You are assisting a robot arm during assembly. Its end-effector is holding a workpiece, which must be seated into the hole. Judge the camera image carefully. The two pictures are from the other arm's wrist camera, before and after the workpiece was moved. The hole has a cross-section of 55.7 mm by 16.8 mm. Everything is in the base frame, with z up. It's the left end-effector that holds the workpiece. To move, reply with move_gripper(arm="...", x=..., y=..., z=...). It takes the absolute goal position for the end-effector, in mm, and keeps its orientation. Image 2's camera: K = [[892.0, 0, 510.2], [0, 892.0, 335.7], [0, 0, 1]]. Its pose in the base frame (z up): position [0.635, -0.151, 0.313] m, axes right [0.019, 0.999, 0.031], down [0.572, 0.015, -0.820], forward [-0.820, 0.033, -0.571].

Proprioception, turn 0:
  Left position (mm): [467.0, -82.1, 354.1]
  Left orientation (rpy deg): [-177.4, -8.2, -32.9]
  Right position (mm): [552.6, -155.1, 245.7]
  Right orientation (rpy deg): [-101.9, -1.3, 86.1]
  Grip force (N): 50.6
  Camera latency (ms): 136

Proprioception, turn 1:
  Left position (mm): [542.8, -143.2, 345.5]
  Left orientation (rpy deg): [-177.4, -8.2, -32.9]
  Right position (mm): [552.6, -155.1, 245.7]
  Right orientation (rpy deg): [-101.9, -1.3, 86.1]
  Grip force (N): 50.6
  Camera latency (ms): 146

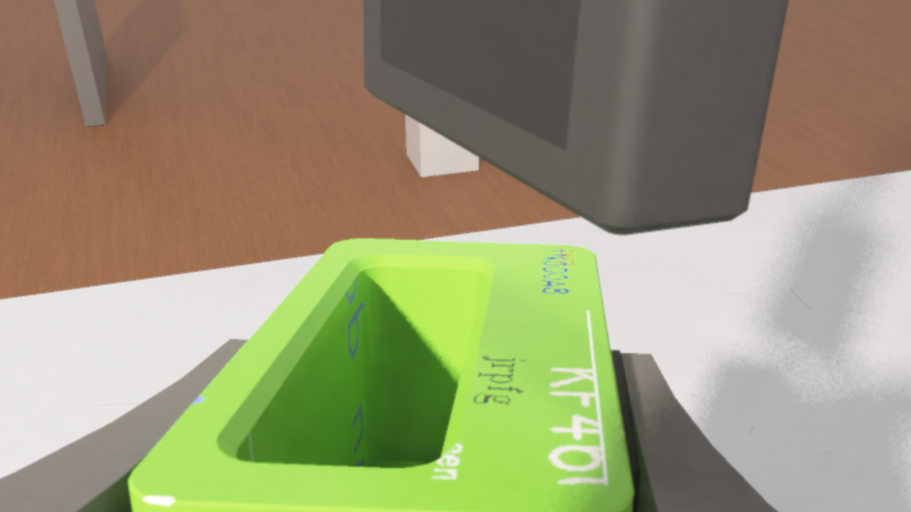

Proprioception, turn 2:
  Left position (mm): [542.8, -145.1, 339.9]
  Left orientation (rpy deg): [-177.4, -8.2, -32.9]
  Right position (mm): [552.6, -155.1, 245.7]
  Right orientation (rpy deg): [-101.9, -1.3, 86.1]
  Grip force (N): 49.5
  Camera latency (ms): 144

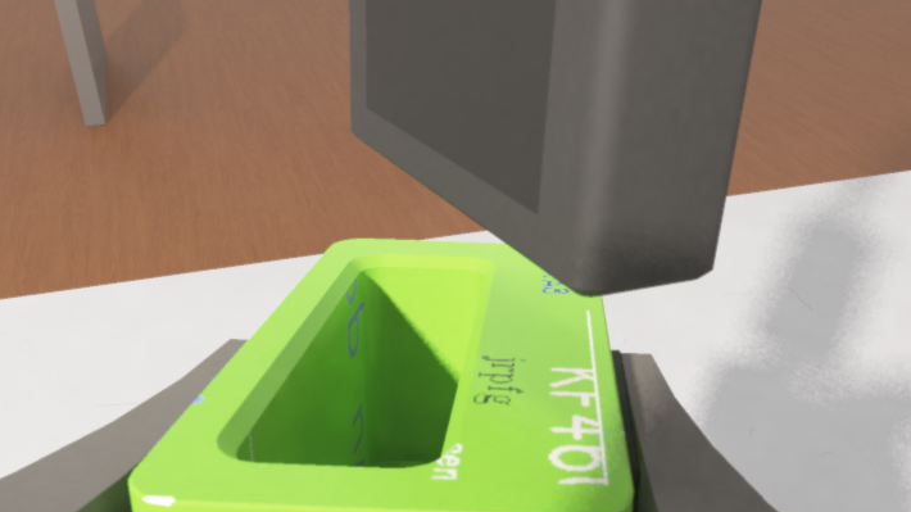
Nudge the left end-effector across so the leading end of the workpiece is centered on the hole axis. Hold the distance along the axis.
move_gripper(arm="left", x=544.7, y=-156.6, z=340.3)
